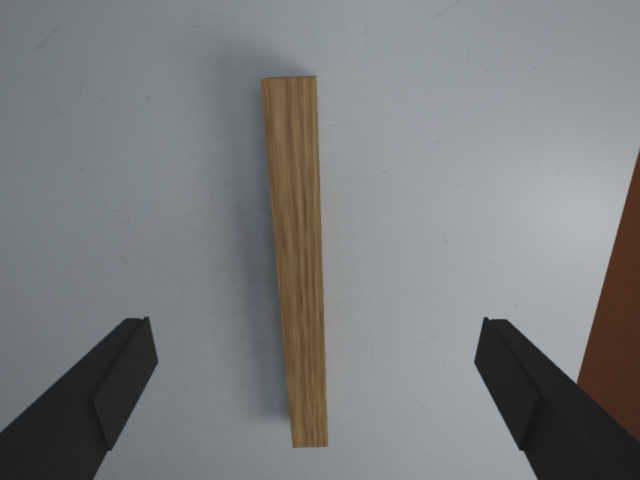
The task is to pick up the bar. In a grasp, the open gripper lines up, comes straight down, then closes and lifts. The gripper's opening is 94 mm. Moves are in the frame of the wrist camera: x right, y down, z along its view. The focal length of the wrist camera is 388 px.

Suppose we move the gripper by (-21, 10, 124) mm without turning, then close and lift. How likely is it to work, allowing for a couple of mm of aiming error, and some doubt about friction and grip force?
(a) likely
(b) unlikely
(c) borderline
c
